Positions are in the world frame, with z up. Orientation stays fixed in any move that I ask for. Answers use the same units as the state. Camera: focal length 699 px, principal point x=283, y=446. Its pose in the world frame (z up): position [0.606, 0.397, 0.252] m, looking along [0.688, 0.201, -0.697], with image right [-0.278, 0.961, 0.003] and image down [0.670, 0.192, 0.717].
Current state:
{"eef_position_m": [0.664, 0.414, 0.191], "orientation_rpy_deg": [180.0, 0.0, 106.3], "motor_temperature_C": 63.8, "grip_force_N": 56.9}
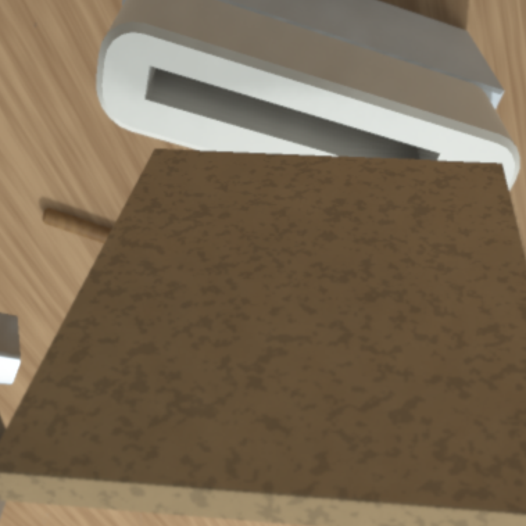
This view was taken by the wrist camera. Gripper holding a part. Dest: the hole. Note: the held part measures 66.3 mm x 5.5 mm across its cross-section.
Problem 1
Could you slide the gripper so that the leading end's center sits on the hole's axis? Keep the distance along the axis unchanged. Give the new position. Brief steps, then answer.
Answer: Now at [0.664, 0.414, 0.191]
Move by [0.005, -0.004, 0.000]
x: 0.664 + 0.005 = 0.669
y: 0.414 - 0.004 = 0.410
z: 0.191 + 0.000 = 0.191
Answer: [0.669, 0.410, 0.191]

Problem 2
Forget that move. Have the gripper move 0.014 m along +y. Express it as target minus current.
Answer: [0.000, 0.014, 0.000]
